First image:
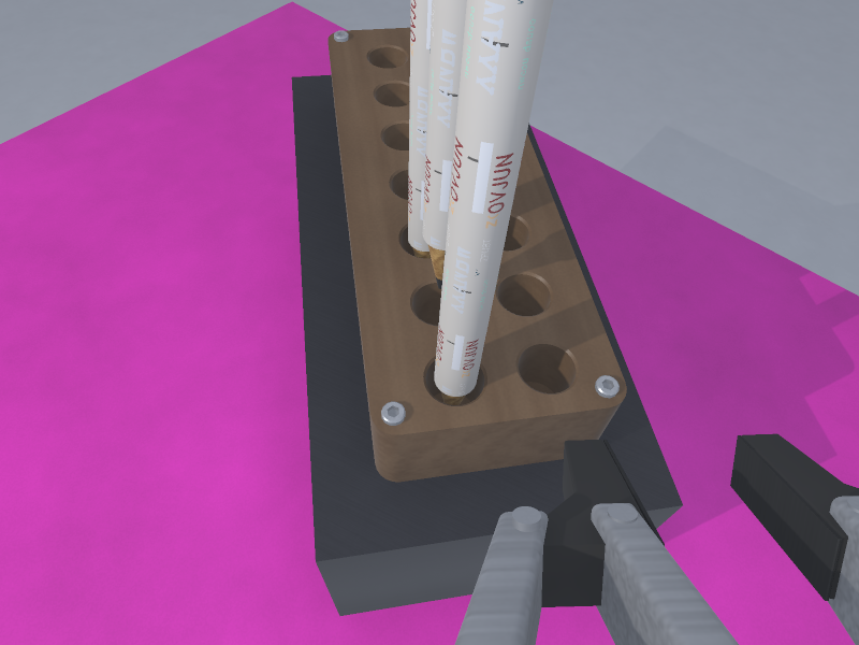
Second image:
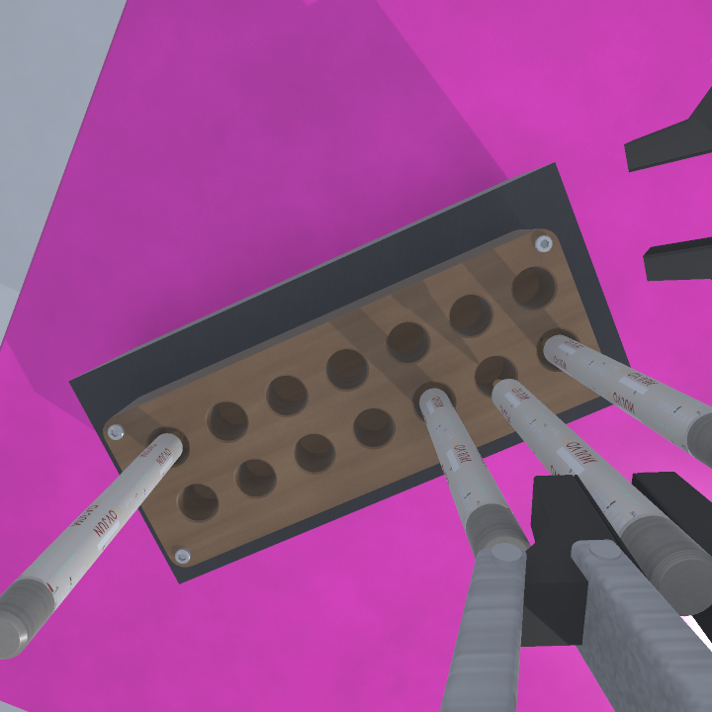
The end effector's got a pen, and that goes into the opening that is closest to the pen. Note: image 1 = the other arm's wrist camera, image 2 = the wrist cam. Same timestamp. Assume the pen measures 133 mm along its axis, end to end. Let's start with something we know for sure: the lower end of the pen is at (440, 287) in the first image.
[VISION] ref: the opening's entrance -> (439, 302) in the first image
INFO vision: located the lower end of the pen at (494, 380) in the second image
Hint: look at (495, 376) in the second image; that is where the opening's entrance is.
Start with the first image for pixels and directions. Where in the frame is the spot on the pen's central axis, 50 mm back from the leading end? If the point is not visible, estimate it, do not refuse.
(453, 134)
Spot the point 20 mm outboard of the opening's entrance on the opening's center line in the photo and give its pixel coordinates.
(443, 253)
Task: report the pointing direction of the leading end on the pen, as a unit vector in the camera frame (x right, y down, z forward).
[-0.04, 0.58, 0.81]
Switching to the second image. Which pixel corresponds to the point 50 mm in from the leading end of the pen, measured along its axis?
(533, 421)
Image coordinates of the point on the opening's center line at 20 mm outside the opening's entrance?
(508, 389)
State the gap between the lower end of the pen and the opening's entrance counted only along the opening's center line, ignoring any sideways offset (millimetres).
4.6 mm
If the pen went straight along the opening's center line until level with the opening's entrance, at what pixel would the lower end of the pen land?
(491, 377)
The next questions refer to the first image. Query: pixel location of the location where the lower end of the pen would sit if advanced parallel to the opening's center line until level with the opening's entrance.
(439, 297)
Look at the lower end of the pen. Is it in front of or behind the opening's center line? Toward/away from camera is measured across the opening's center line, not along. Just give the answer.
Behind
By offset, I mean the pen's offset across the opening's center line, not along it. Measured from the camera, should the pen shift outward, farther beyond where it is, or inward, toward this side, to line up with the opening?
Inward
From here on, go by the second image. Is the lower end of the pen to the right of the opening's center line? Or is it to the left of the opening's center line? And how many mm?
Left, 1.4 mm
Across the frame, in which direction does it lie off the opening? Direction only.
left
